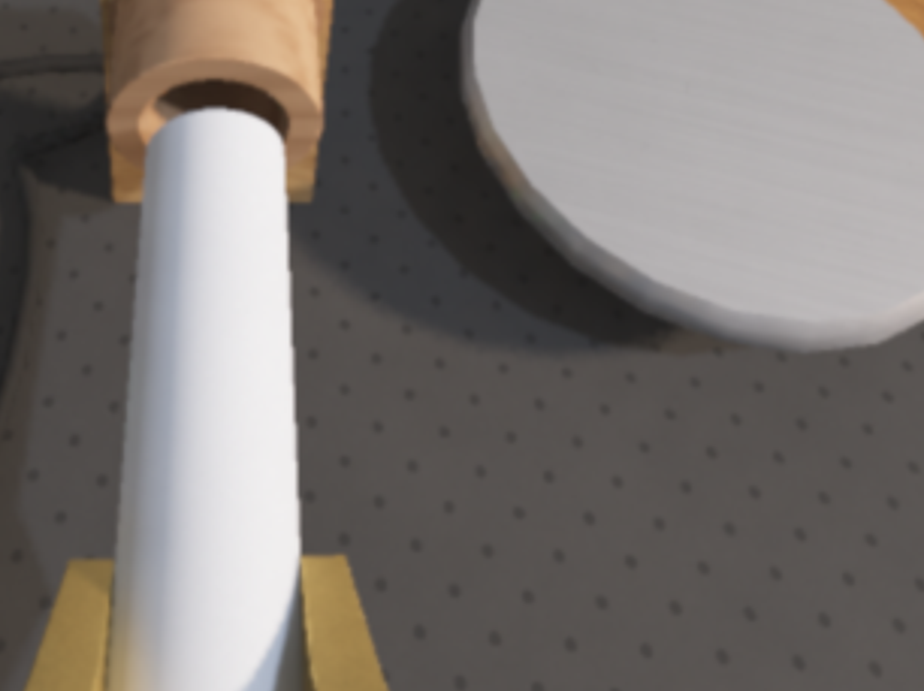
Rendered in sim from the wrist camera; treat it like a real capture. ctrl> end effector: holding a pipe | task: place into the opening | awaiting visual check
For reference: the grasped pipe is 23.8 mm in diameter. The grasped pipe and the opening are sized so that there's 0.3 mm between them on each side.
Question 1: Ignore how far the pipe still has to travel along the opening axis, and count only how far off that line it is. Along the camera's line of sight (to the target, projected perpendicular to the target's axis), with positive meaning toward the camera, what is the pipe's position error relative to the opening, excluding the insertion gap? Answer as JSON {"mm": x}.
{"mm": 5.0}
